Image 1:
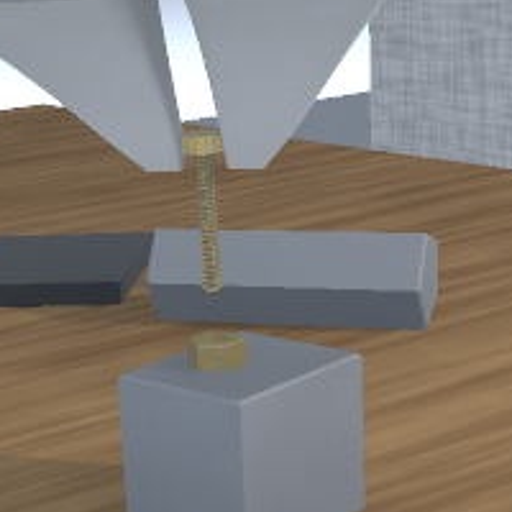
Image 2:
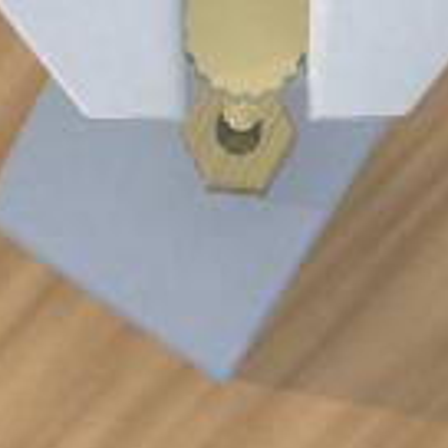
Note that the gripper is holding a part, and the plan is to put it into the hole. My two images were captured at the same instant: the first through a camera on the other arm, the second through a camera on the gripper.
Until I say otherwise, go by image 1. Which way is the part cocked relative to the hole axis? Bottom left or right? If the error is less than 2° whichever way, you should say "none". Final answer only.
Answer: none

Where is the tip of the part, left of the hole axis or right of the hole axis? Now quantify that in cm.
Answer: left, 0.02 cm

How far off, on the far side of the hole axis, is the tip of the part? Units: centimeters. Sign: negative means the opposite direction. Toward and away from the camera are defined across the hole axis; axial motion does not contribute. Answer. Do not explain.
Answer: -0.01
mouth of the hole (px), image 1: (216, 337)
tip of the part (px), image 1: (212, 288)
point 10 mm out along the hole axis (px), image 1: (213, 278)
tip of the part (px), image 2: (241, 109)
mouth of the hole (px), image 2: (239, 129)
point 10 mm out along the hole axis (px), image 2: (238, 106)
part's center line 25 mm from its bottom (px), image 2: (246, 23)
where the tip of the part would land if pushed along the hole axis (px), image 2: (241, 127)
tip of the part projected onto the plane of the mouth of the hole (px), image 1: (215, 338)
